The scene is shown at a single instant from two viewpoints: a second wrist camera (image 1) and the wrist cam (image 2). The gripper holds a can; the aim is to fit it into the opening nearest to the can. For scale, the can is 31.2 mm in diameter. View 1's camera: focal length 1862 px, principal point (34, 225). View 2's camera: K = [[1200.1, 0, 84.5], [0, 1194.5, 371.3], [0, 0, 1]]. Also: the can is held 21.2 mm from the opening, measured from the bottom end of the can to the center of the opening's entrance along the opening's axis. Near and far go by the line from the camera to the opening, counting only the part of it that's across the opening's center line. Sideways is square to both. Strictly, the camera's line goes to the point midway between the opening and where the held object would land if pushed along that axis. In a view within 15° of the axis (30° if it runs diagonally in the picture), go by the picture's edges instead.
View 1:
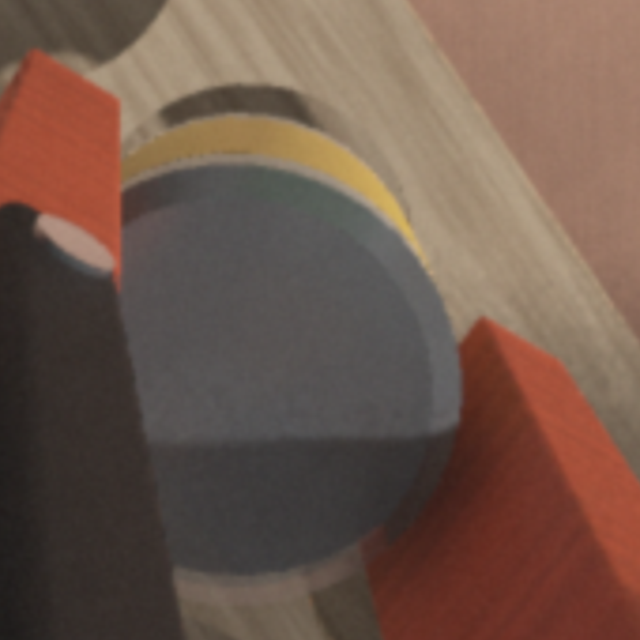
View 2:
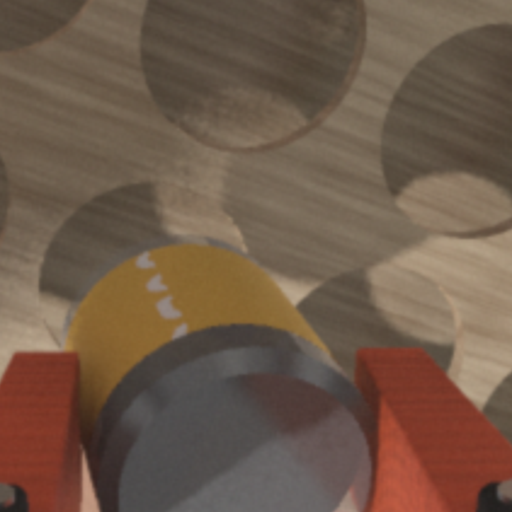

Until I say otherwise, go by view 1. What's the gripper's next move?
It's lined up and straight, so guide it straight in.
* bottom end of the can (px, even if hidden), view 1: (240, 284)
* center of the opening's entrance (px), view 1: (246, 246)
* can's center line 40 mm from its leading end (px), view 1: (230, 390)
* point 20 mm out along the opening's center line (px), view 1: (242, 280)
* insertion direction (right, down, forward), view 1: [0.13, -0.14, 0.98]
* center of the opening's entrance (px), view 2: (145, 286)
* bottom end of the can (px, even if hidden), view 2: (172, 338)
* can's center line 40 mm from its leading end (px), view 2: (242, 483)
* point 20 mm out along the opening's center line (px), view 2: (170, 337)
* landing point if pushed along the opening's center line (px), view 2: (145, 284)
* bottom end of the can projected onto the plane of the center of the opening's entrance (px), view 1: (245, 248)
